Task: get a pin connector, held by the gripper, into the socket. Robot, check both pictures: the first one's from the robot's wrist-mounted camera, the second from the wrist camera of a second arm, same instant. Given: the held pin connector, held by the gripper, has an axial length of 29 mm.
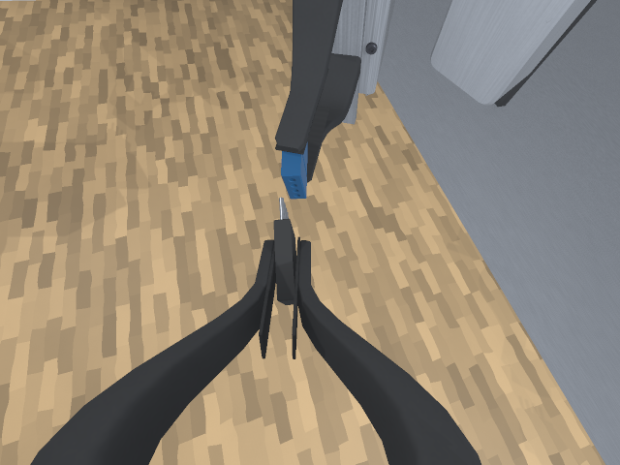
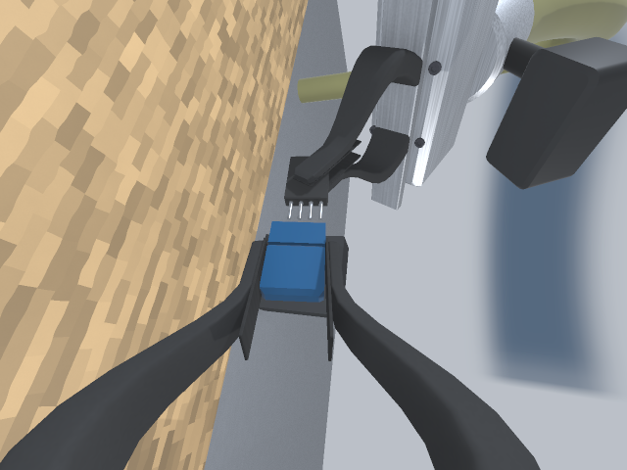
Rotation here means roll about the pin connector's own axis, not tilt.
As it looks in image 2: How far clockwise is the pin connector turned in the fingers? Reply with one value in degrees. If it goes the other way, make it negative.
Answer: 4
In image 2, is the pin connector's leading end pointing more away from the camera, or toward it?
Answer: Toward
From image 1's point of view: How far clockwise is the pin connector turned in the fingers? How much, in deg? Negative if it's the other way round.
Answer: -4
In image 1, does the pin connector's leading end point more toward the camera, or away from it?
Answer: Away
